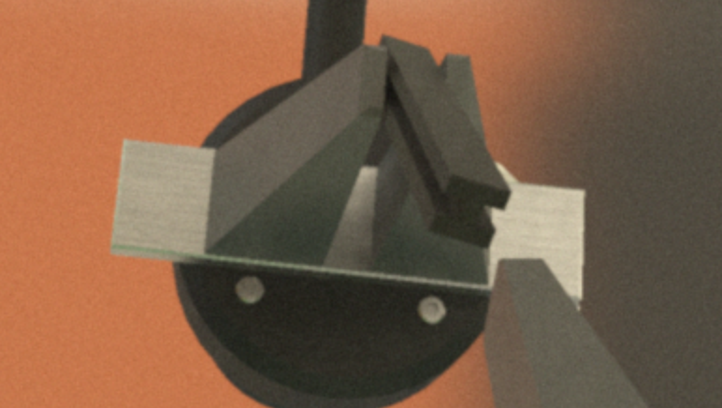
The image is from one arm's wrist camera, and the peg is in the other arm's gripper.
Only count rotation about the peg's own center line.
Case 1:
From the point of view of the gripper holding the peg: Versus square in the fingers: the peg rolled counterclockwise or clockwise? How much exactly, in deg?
Counterclockwise, 11.6°

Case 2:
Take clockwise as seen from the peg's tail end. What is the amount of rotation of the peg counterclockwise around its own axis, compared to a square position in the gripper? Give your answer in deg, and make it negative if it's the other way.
11.6
